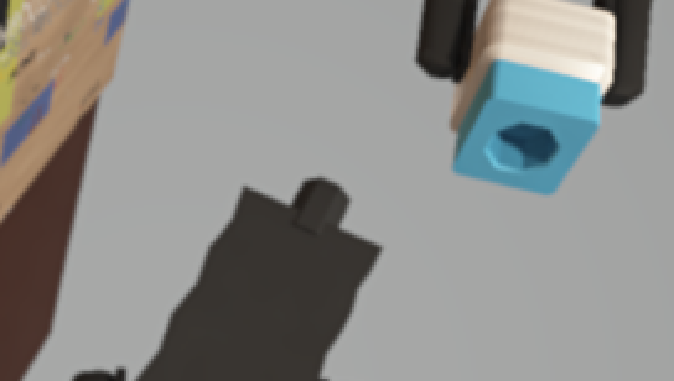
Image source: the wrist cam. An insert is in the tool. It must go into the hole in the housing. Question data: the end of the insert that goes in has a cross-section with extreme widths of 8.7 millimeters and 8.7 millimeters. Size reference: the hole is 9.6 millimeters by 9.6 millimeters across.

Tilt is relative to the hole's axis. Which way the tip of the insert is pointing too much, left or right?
It points too much to the right.
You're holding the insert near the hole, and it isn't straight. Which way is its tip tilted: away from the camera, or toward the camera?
toward
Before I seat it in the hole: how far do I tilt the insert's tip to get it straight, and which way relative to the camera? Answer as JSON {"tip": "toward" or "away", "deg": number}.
{"tip": "away", "deg": 4}
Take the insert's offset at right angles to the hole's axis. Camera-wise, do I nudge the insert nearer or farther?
nearer
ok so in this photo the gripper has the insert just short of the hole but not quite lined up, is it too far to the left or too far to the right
too far to the left
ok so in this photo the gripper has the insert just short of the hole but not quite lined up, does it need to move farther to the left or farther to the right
farther to the right
